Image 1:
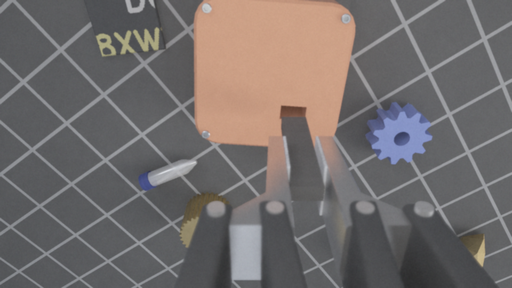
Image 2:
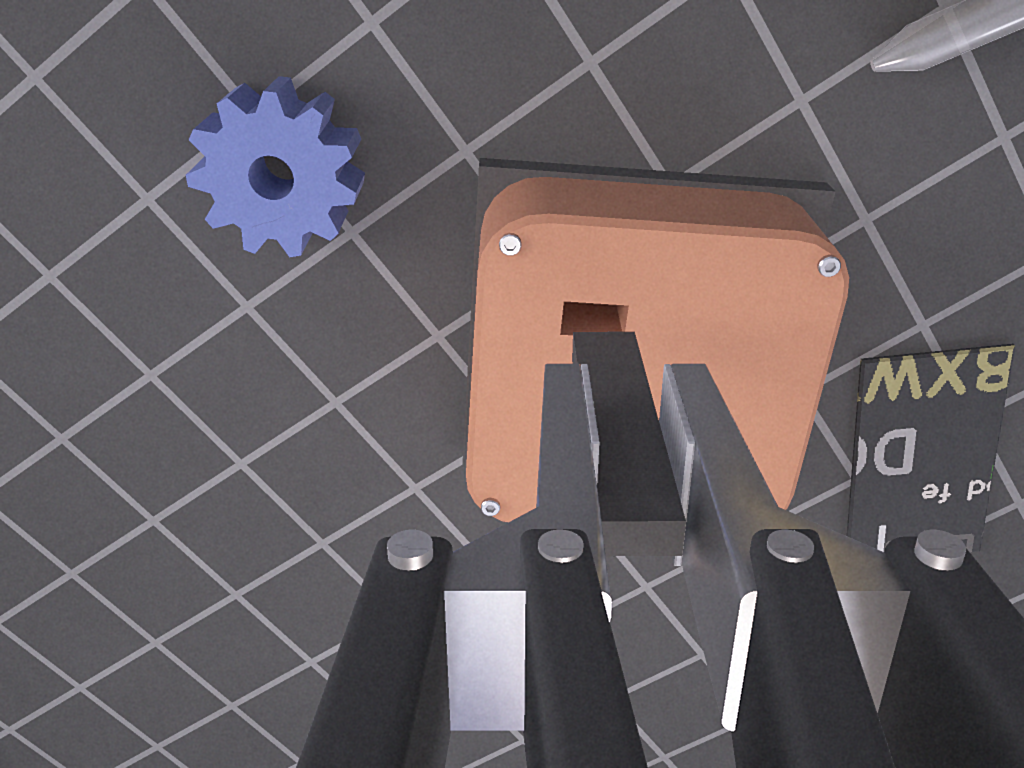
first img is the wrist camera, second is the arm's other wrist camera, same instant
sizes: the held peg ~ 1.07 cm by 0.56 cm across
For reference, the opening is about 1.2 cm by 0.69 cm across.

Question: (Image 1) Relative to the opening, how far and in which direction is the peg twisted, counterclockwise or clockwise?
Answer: It's twisted 4° counterclockwise.

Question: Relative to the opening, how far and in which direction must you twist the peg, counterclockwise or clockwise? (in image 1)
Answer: Twist it 4° clockwise.

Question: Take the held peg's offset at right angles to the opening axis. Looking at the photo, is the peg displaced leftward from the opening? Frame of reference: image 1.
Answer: Yes
